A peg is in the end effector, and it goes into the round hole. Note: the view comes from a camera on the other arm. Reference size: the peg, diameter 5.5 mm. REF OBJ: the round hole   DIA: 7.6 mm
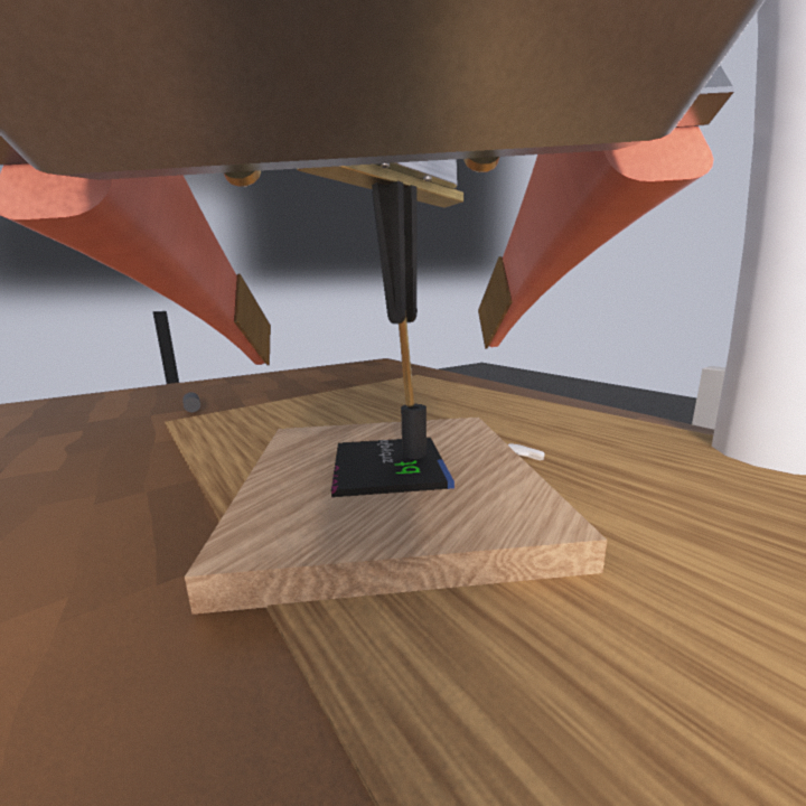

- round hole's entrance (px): (413, 407)
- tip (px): (410, 407)
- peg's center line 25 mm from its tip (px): (406, 370)
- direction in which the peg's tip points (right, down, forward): [0.10, 0.94, 0.33]
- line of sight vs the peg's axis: 69.1 degrees
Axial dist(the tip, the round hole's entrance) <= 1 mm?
yes
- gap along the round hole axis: 0.7 mm
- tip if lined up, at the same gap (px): (413, 406)
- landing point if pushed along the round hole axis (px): (410, 407)
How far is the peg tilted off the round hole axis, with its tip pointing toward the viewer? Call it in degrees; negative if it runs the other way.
-4.9
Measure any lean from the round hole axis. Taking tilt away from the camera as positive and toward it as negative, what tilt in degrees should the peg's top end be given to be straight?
+4.9°
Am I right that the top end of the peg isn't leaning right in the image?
Yes
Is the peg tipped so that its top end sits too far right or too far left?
left
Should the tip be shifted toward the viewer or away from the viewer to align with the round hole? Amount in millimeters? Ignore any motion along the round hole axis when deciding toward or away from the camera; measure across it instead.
Hard to tell from this view: probably between 1.0 mm toward and 10.0 mm away. A closer look or another angle would help.
